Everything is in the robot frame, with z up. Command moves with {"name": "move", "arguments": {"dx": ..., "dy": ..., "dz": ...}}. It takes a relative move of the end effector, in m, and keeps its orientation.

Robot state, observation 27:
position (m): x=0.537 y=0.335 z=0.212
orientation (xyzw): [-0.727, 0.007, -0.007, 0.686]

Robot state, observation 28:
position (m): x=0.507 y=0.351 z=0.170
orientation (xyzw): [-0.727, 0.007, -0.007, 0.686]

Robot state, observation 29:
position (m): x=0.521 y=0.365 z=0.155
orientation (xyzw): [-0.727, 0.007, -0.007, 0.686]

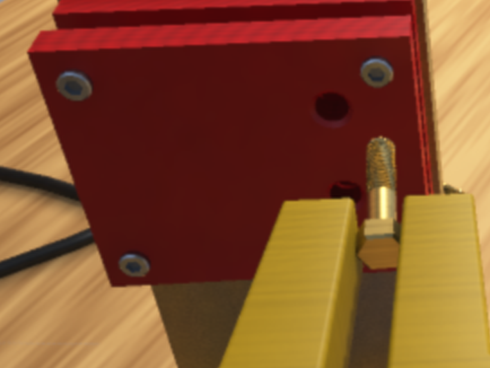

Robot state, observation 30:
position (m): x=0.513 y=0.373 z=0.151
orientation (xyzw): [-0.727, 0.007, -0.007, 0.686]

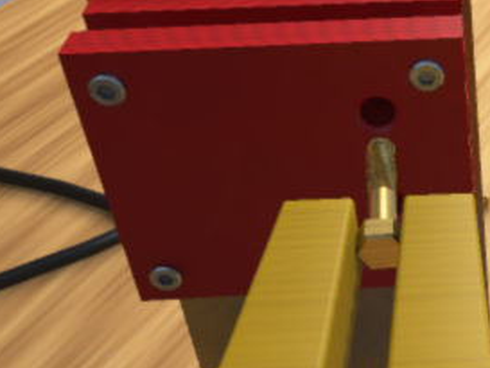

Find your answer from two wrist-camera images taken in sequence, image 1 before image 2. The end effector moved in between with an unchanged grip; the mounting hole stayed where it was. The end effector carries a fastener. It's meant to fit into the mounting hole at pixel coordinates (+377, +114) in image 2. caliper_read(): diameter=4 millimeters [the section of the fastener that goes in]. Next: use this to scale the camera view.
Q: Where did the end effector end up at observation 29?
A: x=0.521 y=0.365 z=0.155
